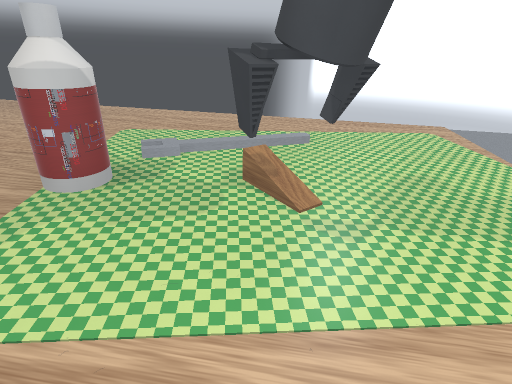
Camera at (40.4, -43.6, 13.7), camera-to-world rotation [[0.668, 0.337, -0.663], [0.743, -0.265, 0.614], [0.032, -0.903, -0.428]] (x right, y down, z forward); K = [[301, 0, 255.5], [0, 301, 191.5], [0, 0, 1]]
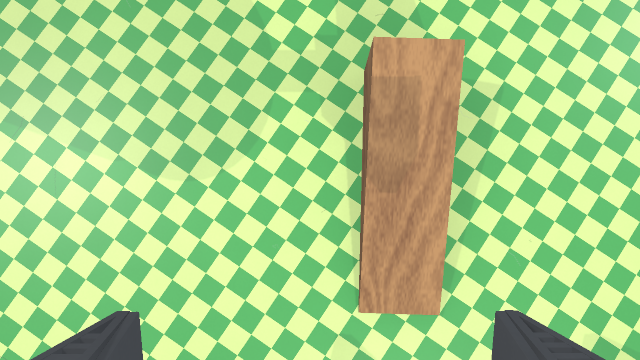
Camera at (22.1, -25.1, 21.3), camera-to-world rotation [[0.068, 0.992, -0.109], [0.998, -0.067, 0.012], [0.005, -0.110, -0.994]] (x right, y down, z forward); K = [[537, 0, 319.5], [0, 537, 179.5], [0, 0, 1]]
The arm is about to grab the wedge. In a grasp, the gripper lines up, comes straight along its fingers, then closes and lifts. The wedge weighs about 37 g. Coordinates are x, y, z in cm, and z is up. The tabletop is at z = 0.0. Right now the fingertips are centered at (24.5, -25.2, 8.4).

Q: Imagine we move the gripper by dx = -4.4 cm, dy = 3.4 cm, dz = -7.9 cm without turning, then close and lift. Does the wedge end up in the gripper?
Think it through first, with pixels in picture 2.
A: Open fingertips: (291, 179) and (502, 179)
Their height above the table: 0.5 cm
Way in: clear.
The fingers overlap it by 1.6 cm from their tips.
Width at the pads: 3.0 cm
Once gripped, the pads press on it head-on.
Weight: about 37 g
Center of mass: (405, 150)
The pads can hold that.
Answer: Yes

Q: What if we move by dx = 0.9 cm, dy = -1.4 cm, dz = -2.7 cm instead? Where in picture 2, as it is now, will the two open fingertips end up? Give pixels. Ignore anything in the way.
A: (123, 358) and (414, 357)

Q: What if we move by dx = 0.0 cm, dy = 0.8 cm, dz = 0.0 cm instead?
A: (178, 336) and (527, 335)

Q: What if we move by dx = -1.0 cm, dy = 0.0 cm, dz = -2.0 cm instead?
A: (164, 288) and (465, 287)

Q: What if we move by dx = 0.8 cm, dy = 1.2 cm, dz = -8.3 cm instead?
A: (244, 318) and (456, 318)
